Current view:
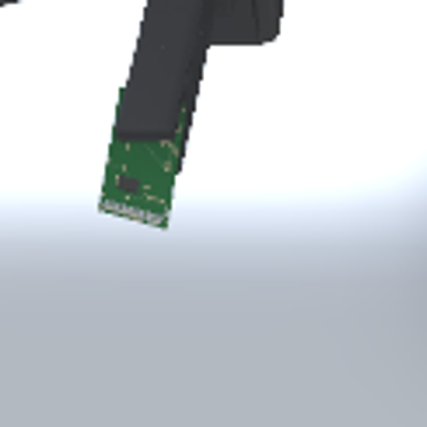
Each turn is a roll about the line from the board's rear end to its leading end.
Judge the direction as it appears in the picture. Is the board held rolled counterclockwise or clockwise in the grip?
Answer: Clockwise
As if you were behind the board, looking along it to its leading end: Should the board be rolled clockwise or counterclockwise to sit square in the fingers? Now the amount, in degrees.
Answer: Clockwise, 25.5°
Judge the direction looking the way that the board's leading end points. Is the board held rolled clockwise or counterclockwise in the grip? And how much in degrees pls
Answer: Counterclockwise, 25.5°
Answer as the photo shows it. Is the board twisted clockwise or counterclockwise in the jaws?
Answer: Clockwise
